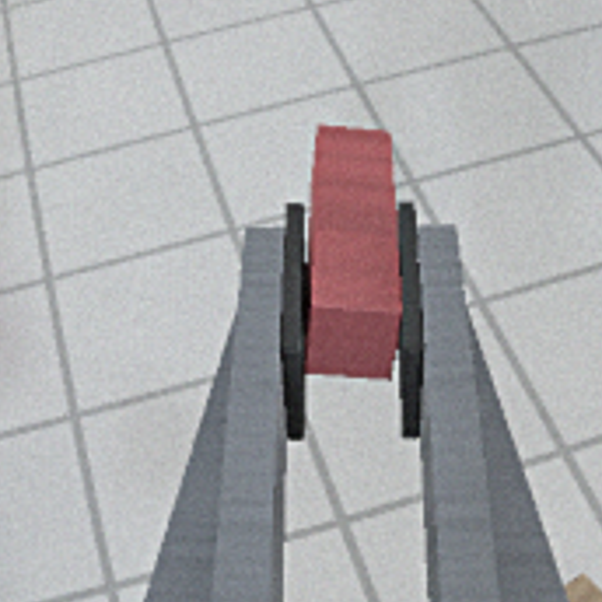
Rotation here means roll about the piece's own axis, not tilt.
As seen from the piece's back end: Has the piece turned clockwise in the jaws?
yes
